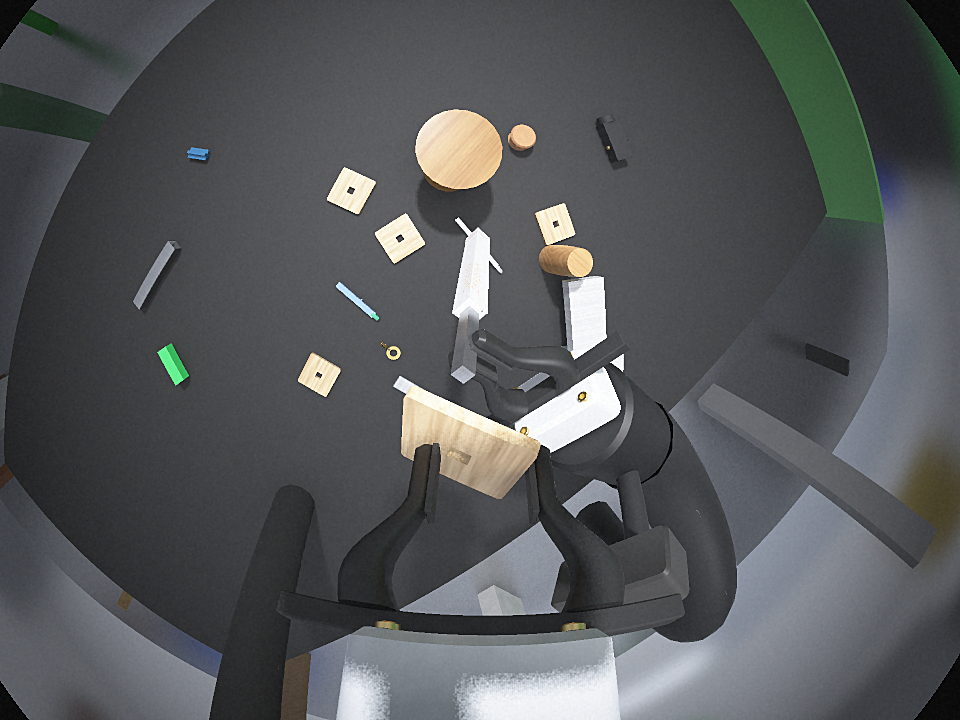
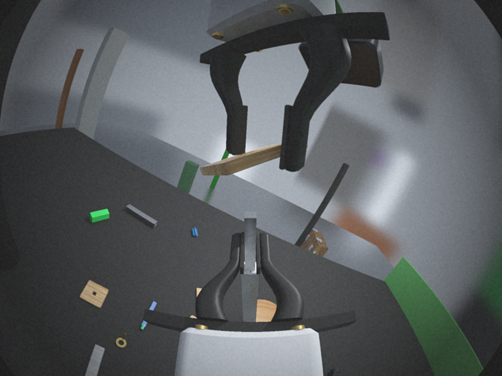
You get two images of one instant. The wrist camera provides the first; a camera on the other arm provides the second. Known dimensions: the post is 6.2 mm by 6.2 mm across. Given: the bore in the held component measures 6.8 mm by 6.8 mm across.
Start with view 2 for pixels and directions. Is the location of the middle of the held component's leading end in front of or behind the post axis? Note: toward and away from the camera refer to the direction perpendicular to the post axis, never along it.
in front
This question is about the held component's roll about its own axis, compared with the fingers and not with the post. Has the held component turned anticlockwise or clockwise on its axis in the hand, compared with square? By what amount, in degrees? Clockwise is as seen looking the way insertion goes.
13° clockwise
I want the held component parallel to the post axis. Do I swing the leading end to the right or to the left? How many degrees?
16° left
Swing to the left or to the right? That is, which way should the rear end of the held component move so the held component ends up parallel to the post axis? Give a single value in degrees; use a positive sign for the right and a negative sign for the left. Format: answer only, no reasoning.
16
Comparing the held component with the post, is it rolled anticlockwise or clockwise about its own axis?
anticlockwise
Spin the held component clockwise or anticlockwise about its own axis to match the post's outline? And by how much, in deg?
31° clockwise
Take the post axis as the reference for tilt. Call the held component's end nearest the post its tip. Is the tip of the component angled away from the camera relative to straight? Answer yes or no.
no
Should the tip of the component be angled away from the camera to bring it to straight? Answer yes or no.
yes
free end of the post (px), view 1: [463, 374]
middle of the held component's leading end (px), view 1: [464, 444]
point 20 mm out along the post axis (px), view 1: [458, 418]
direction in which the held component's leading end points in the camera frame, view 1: [0.37, -0.67, 0.64]
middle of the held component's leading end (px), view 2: [250, 161]
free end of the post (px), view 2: [250, 214]
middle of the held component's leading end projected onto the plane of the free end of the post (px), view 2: [250, 217]
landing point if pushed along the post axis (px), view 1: [469, 379]
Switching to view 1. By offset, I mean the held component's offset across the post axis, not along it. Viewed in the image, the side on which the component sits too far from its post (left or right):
Right
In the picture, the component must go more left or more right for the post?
More left
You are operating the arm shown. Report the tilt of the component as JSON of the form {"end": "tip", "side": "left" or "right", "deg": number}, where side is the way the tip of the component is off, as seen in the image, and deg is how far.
{"end": "tip", "side": "right", "deg": 18}
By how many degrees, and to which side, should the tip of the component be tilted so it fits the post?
18° to the left
